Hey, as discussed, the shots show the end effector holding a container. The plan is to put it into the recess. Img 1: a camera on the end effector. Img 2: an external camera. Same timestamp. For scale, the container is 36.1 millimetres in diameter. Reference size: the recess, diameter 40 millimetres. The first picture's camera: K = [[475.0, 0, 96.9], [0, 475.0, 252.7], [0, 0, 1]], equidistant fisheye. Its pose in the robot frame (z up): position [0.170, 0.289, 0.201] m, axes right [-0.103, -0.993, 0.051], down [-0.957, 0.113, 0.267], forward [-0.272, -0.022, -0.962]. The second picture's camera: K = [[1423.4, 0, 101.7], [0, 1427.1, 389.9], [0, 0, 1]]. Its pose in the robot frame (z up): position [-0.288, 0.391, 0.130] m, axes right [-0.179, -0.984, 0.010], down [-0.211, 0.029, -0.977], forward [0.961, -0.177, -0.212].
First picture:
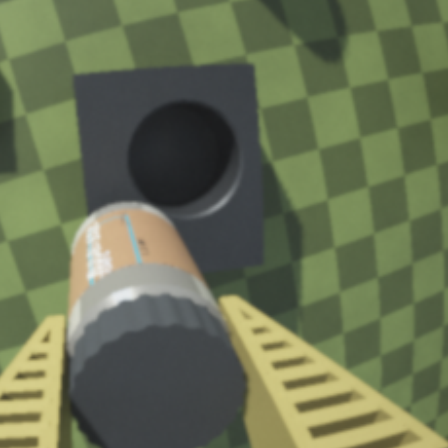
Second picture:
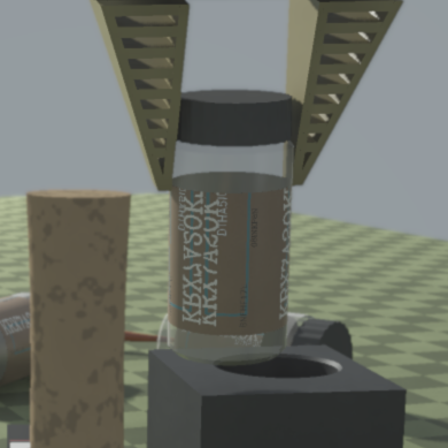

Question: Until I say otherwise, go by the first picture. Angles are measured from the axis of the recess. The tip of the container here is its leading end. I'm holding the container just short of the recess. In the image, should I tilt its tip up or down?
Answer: Down

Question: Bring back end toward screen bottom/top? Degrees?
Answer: Toward screen top, 6°

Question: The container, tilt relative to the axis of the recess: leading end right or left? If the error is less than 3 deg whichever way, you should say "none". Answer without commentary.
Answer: none

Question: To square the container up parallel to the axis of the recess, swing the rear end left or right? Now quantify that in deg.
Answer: right, 1 deg

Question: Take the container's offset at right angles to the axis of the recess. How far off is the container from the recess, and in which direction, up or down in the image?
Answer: 30.3 mm down
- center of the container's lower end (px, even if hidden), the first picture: (126, 253)
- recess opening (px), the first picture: (187, 159)
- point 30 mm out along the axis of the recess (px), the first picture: (211, 168)
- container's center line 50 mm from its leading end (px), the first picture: (144, 330)
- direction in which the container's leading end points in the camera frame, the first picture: [-0.03, -0.37, 0.93]
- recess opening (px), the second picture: (277, 365)
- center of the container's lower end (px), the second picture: (226, 349)
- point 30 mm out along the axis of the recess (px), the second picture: (280, 274)
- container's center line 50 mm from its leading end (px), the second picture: (230, 186)
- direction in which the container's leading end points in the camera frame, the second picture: [0.01, 0.95, 0.32]
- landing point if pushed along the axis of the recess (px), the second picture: (225, 384)
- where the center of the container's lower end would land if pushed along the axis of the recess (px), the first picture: (123, 244)

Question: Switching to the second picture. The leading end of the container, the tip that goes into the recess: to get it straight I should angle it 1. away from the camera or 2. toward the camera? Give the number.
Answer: 2

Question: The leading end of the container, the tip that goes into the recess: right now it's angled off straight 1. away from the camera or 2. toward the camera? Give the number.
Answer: 1
